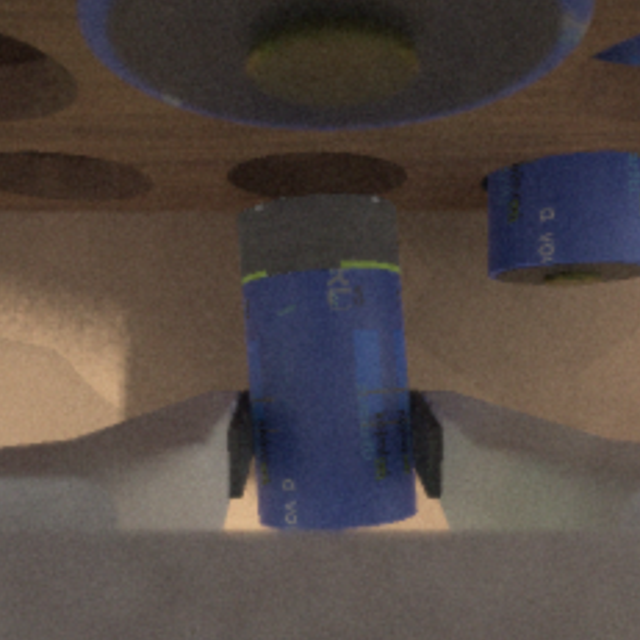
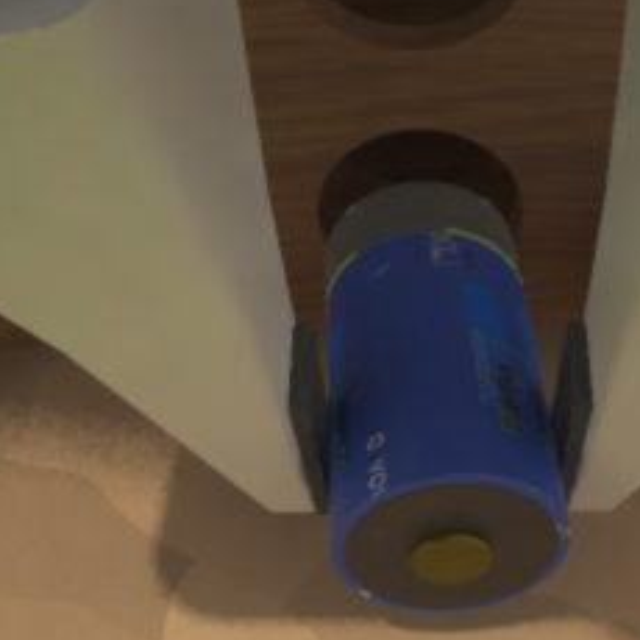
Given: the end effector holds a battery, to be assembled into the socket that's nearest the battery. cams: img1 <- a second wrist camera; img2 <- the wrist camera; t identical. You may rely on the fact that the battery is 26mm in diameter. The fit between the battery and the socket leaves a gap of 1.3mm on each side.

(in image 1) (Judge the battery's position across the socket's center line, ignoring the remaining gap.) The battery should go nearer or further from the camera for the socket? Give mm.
Nearer, 4.0 mm.

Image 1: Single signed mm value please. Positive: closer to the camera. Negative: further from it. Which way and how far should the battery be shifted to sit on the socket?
4.0

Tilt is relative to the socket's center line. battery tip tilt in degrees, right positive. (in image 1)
-4
